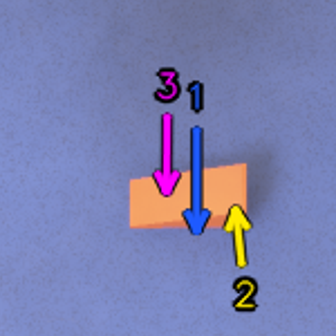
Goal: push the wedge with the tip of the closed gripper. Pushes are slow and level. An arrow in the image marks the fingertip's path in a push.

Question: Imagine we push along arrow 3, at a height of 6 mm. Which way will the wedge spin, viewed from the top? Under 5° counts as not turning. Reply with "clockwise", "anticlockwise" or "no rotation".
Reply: anticlockwise

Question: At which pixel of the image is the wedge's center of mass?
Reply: [203, 198]

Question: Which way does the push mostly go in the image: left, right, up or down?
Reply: down
